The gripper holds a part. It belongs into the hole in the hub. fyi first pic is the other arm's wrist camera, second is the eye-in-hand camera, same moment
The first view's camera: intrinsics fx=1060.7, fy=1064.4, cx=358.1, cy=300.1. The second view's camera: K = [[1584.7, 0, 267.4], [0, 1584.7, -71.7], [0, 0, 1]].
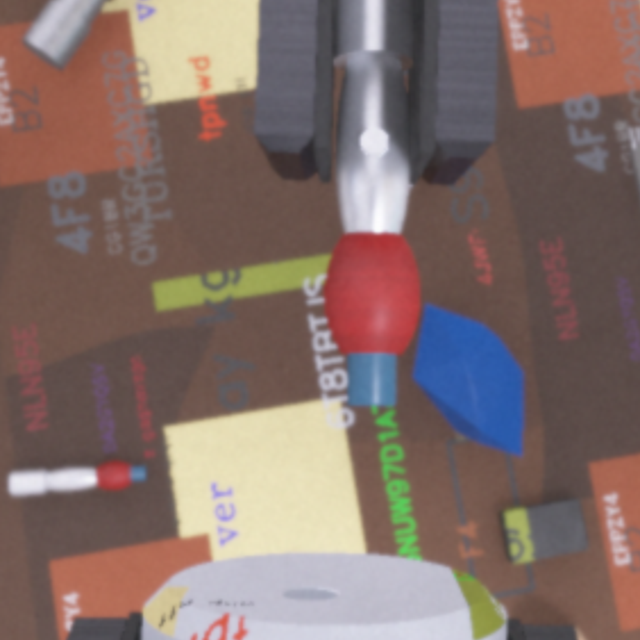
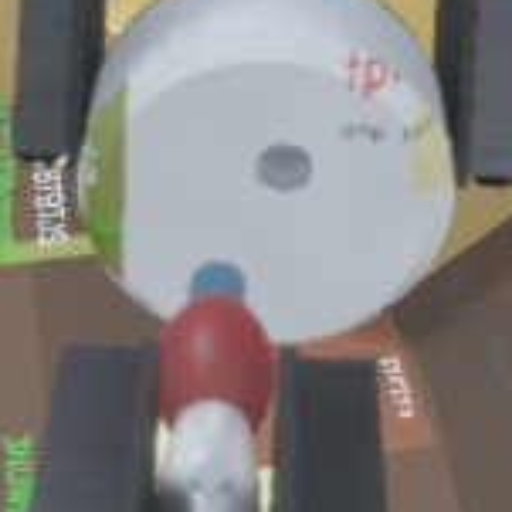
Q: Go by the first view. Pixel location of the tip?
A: (371, 404)
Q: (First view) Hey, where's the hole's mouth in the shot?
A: (310, 593)
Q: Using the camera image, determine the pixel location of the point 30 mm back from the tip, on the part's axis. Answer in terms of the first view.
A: (373, 101)
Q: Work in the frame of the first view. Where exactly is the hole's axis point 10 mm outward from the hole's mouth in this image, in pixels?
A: (312, 489)
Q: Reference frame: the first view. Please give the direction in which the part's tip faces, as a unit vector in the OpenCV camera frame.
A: [-0.01, 1.00, -0.08]
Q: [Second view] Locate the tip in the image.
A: (217, 282)
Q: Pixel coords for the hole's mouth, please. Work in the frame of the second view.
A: (284, 169)
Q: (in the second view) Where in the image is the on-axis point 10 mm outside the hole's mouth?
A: (284, 232)
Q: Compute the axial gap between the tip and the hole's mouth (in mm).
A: 18.3 mm
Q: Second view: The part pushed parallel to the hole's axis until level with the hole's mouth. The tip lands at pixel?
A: (225, 162)
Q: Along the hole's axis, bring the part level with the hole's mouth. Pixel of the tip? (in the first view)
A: (367, 595)
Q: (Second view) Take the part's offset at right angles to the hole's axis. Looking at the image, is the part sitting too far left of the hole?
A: Yes
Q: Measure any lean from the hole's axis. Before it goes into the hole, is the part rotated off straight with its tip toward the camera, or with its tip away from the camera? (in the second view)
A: It's rotated with its tip toward the camera.
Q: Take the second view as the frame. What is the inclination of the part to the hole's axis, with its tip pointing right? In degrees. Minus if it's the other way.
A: -1
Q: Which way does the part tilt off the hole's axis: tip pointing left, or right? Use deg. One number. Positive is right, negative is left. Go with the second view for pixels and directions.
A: -1
